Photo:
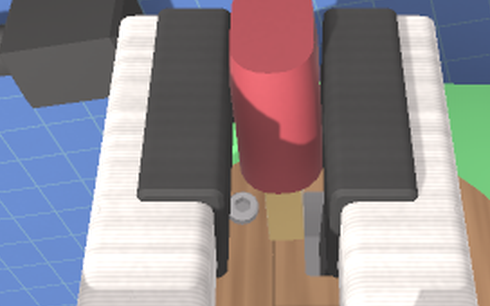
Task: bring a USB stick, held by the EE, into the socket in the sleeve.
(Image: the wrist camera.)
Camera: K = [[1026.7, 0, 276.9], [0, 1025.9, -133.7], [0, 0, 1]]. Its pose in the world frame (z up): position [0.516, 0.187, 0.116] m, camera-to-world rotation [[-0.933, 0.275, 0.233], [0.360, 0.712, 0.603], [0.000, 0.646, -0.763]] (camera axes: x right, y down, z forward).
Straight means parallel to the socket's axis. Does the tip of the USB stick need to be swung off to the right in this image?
No.

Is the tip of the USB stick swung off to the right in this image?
Yes.

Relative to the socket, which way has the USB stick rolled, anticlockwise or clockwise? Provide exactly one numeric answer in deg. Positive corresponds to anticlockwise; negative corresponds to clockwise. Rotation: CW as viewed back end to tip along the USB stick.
0

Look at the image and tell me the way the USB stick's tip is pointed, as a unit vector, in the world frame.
[0.30, 0.95, 0.07]

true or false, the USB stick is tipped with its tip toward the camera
true

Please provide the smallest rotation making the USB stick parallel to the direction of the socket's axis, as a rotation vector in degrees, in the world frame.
[-4, 1, -5]

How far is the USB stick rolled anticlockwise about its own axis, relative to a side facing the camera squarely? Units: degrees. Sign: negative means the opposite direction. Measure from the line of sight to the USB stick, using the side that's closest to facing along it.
-4

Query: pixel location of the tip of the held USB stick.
[286, 200]

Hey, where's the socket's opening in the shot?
[322, 232]

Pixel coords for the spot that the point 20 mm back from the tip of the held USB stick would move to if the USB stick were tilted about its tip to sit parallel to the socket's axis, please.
[291, 107]

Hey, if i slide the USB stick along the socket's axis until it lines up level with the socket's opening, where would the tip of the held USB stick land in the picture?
[285, 230]
